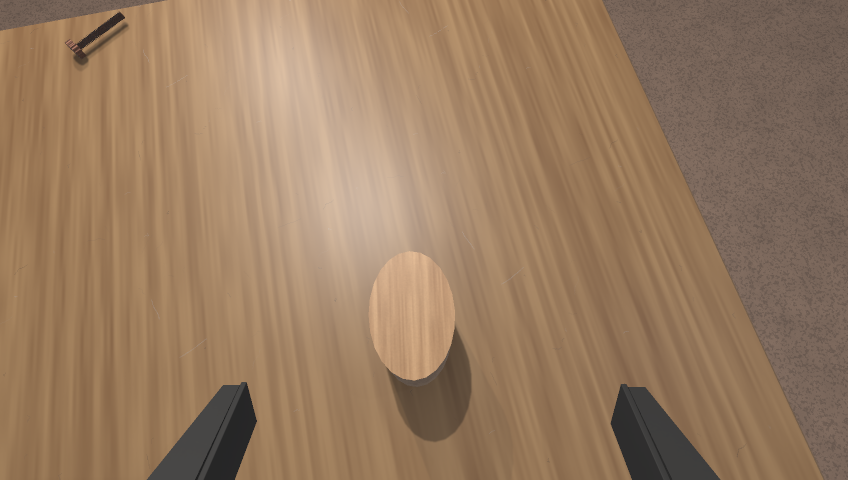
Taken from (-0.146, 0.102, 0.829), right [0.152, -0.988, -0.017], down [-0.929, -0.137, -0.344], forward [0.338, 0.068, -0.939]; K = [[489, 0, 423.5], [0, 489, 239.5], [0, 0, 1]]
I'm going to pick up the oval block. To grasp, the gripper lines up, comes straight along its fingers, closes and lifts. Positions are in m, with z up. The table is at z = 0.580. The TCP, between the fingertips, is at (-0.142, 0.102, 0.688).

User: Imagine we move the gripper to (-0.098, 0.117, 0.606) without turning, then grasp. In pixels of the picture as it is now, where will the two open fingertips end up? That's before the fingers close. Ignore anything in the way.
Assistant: (308, 304) and (522, 304)

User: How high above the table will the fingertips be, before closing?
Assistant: 0.026 m

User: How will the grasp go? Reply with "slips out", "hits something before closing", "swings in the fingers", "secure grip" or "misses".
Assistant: secure grip
